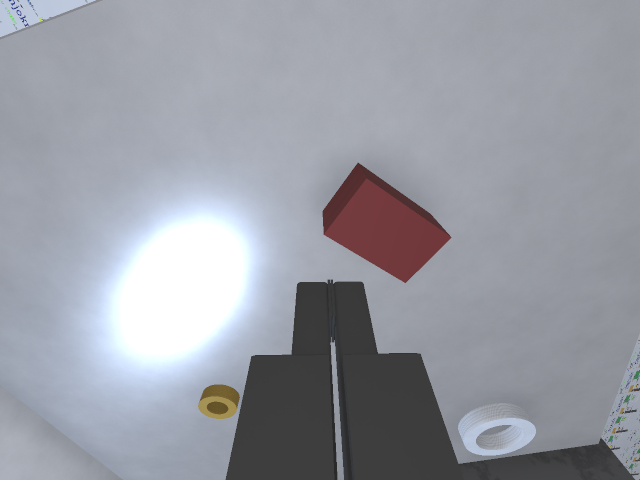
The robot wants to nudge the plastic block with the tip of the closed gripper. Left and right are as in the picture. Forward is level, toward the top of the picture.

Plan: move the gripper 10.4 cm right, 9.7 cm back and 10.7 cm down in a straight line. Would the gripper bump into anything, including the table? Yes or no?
No
